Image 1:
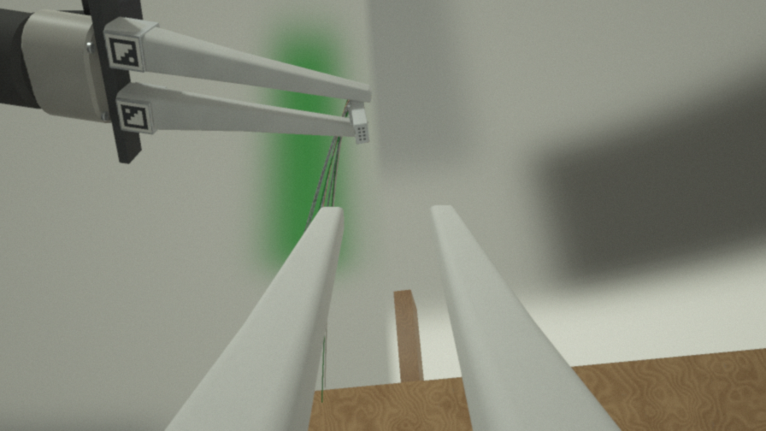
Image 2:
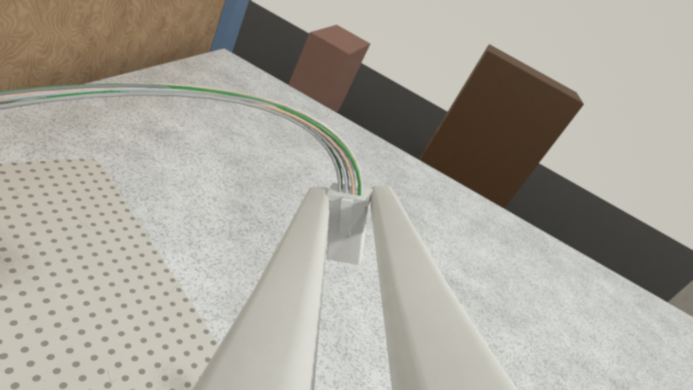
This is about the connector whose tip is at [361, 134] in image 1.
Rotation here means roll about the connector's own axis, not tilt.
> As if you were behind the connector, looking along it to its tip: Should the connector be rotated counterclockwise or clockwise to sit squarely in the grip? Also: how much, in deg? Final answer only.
12 degrees counterclockwise
